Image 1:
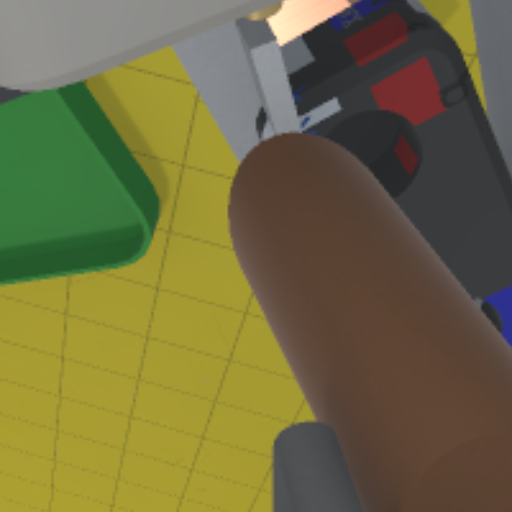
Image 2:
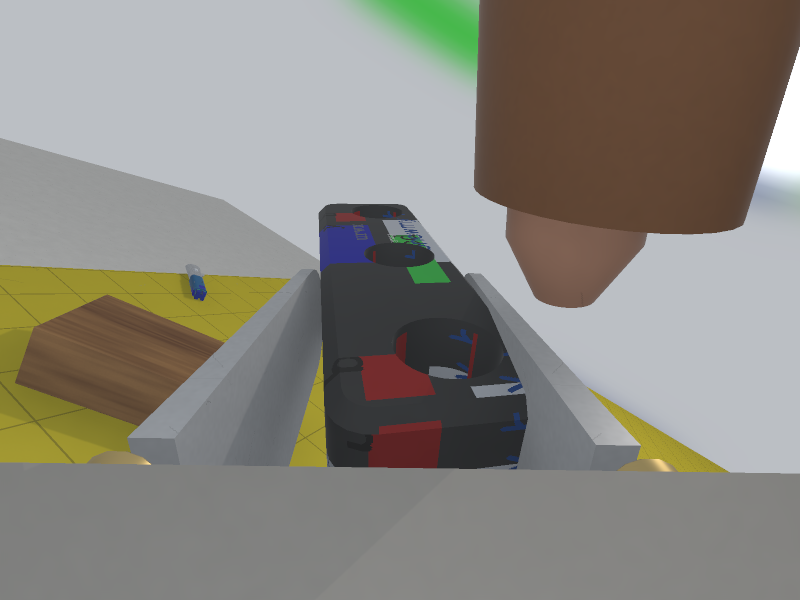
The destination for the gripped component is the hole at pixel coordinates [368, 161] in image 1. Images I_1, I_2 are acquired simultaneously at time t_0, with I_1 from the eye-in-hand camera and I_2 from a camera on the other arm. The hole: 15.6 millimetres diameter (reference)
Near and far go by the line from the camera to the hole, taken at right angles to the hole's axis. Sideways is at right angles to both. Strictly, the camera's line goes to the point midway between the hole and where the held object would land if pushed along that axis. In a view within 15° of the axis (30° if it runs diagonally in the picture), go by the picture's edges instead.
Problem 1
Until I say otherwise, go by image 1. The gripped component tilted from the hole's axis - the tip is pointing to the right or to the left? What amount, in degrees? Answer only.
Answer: Left, 4.9°
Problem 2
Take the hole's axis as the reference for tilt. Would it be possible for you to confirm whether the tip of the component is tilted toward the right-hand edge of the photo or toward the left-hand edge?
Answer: It is tilted toward the left-hand edge.
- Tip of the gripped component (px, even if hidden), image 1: (290, 199)
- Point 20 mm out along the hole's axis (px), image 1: (408, 230)
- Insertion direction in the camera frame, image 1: [-0.07, -0.60, 0.80]
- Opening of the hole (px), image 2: (447, 344)
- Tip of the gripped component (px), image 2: (563, 295)
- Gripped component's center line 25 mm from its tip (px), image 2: (596, 53)
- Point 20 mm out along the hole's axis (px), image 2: (463, 202)
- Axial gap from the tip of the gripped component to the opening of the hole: 10 mm
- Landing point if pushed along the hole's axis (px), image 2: (545, 366)
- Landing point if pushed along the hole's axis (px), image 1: (276, 164)
